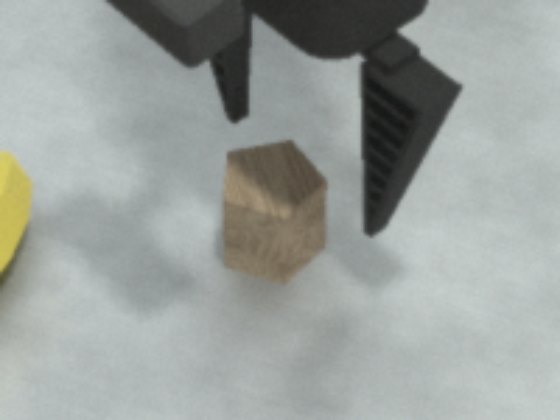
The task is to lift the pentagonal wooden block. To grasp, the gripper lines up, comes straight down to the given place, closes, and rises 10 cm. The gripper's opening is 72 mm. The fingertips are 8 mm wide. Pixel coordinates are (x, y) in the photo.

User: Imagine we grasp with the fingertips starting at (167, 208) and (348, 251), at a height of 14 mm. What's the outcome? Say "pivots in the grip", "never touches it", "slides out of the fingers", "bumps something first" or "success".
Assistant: success
